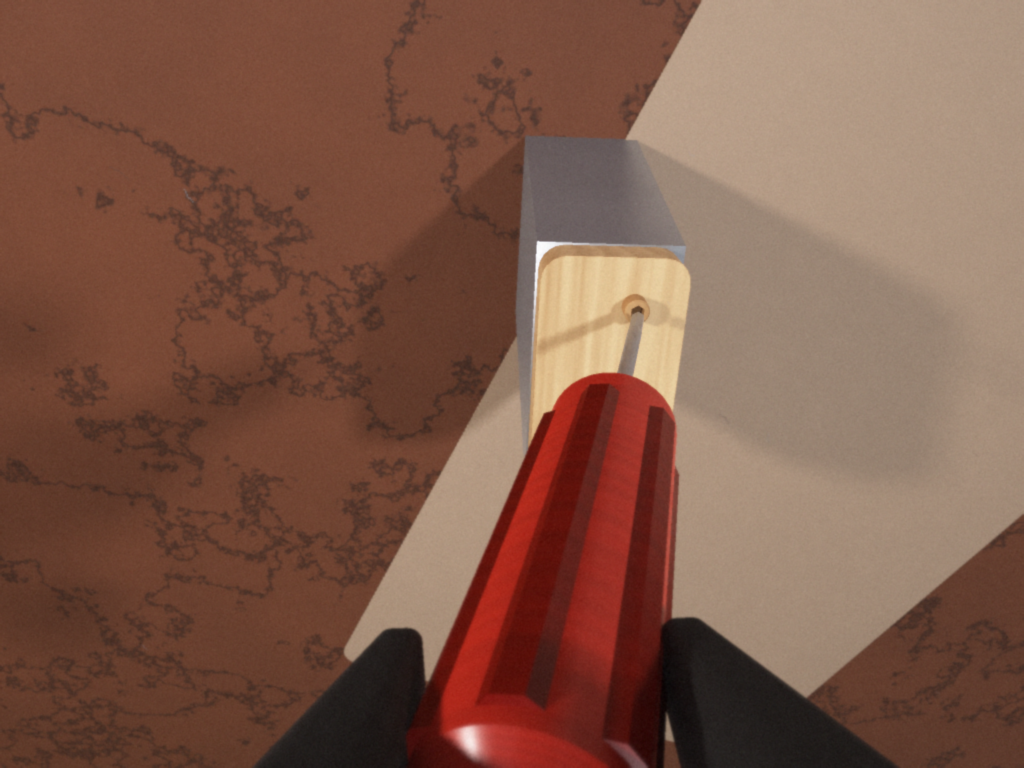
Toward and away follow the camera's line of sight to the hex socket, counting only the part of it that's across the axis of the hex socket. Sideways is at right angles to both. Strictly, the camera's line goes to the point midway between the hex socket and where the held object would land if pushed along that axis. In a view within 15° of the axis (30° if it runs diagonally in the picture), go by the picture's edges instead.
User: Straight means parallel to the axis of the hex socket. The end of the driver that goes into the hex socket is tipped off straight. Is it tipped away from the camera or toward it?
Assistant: away

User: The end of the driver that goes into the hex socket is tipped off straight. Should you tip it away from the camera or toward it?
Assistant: toward

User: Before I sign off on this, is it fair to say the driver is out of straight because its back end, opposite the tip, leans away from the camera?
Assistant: No

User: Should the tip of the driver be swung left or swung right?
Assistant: It should be swung left.
